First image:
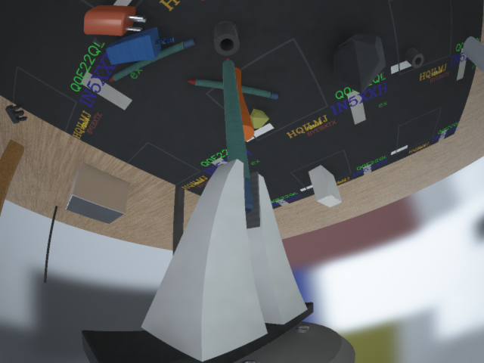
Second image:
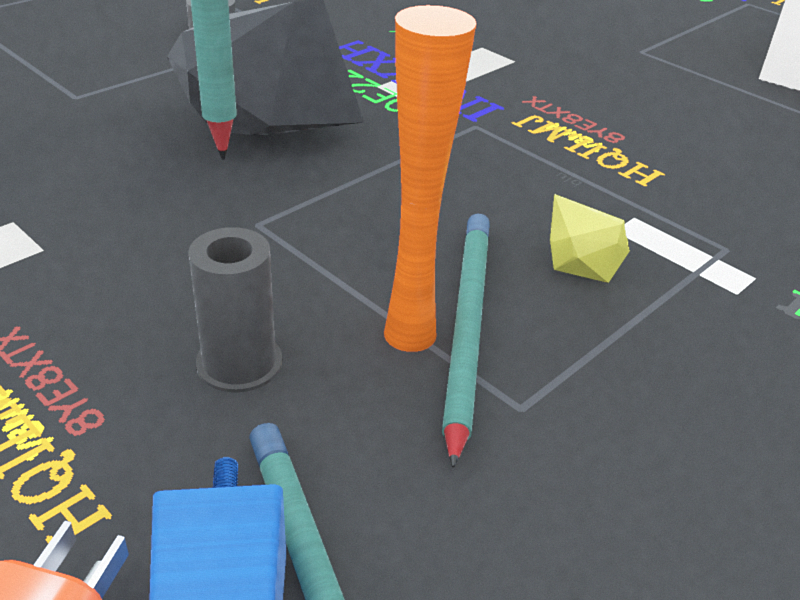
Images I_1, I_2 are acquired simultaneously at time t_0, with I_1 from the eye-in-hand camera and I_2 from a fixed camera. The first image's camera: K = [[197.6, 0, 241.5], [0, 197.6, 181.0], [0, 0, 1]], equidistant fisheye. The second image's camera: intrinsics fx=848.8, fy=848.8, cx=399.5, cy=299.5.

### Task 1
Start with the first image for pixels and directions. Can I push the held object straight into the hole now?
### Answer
Yes. It's lined up and straight, so guide it straight in.
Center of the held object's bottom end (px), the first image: [227, 58]
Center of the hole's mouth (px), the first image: [226, 44]
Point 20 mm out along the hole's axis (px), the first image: [227, 53]
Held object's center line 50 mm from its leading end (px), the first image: [230, 92]
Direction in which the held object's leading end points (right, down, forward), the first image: [-0.09, -0.87, 0.49]
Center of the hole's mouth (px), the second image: [229, 249]
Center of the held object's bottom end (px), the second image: [223, 159]
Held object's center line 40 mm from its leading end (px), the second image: [209, 3]
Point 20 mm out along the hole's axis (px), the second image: [224, 188]
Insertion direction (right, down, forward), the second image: [-0.05, 0.78, 0.63]
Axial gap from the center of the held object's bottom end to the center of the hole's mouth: 29 mm
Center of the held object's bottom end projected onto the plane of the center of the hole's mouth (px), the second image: [231, 251]
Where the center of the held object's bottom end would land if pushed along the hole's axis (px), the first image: [226, 45]
